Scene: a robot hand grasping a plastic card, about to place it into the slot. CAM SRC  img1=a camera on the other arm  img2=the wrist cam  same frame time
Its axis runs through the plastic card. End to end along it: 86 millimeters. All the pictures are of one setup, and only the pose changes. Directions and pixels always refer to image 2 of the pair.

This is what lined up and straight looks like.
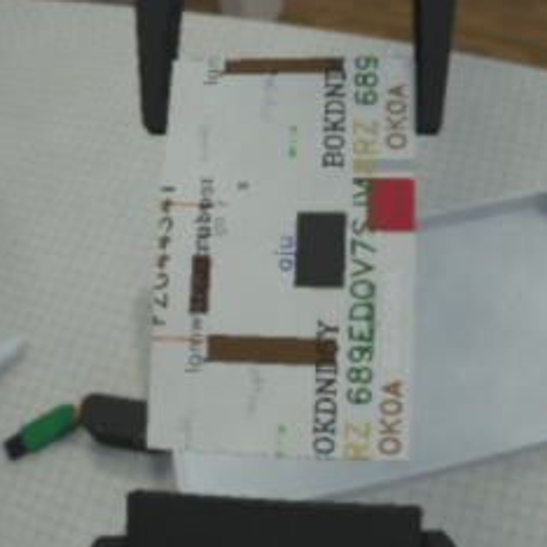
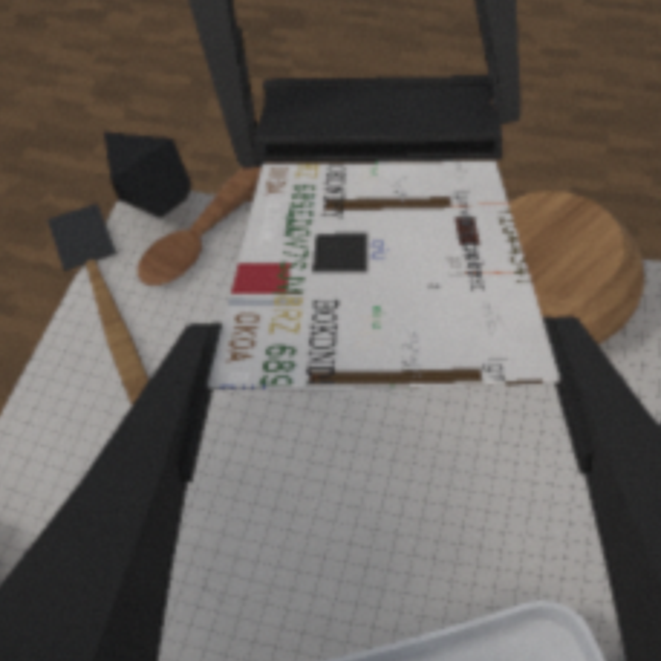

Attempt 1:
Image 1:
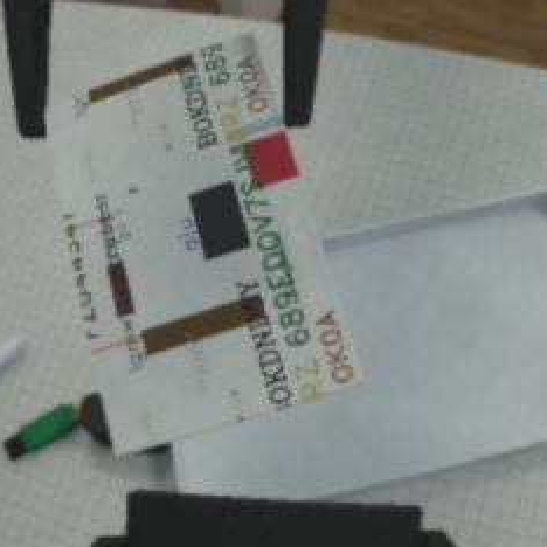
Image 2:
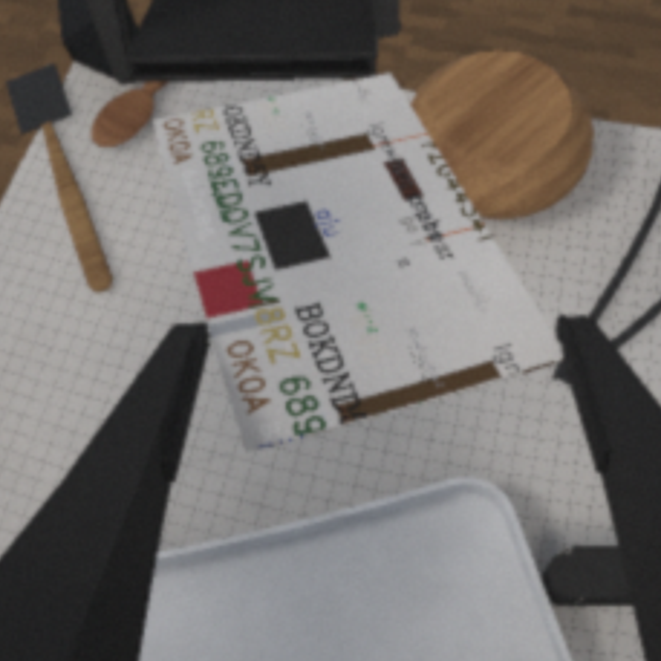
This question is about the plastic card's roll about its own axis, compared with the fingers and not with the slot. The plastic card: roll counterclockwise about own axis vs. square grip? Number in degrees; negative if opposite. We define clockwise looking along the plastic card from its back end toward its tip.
-1

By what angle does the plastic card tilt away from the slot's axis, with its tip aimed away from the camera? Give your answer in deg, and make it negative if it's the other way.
0

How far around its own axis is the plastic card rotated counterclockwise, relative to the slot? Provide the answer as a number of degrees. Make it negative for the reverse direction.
-1

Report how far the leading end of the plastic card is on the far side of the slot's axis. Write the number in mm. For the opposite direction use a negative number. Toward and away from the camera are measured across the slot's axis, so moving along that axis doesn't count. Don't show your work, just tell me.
-4

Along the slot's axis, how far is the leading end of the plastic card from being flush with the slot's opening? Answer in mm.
16 mm

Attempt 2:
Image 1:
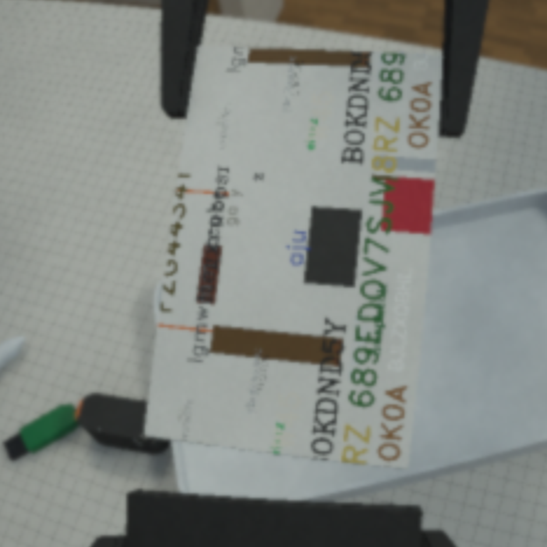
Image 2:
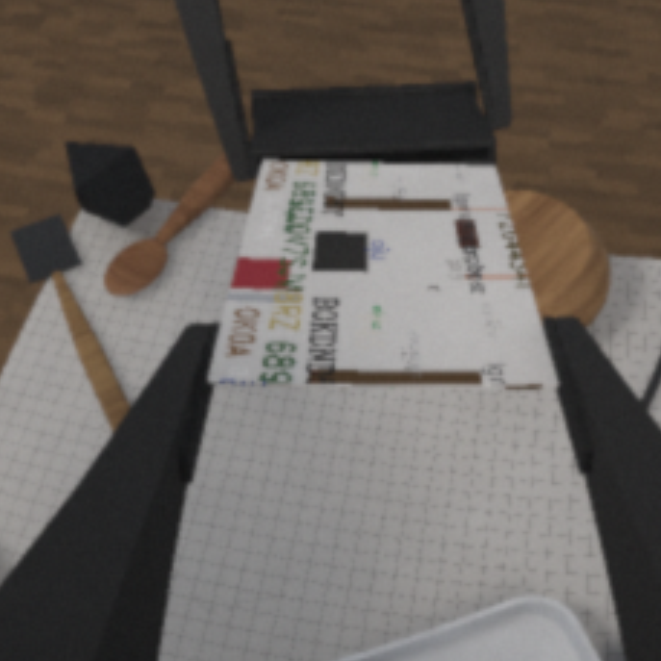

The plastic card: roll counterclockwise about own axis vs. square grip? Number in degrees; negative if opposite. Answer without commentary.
-3

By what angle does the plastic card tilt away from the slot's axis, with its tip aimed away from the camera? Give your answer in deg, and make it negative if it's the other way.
+1

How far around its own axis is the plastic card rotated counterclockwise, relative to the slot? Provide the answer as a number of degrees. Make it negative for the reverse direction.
-3

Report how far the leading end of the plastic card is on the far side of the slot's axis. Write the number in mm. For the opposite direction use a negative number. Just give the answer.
-3

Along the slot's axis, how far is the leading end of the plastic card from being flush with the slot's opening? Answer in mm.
10 mm
